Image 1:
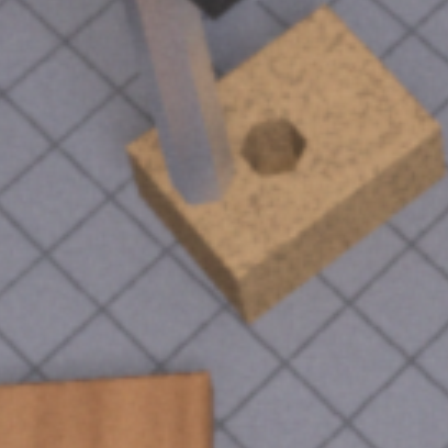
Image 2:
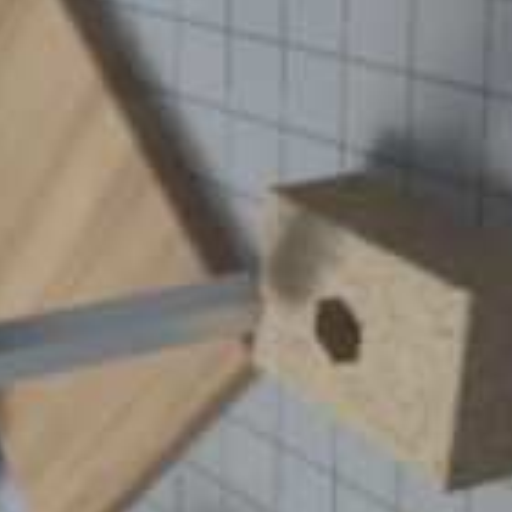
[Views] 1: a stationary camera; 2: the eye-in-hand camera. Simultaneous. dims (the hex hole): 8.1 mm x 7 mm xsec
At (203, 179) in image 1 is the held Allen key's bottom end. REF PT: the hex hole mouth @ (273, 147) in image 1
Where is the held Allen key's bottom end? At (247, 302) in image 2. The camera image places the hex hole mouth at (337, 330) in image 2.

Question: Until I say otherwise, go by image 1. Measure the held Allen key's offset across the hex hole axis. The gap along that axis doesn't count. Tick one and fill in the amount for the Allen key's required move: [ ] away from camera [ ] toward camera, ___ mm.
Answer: Away from camera, 4.2 mm

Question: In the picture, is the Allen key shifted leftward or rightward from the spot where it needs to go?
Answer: It's shifted leftward.

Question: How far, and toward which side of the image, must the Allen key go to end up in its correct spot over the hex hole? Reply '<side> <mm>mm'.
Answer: right 8.6mm

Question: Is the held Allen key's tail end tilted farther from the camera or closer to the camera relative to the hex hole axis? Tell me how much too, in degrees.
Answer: 0.0°
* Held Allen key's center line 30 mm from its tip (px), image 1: (169, 42)
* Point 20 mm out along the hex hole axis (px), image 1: (255, 58)
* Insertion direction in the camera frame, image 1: [0.07, 0.64, 0.76]
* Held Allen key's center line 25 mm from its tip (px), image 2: (47, 343)
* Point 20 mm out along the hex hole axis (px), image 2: (175, 365)
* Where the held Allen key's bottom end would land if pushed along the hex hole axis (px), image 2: (278, 295)
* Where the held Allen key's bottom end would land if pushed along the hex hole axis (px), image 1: (207, 196)
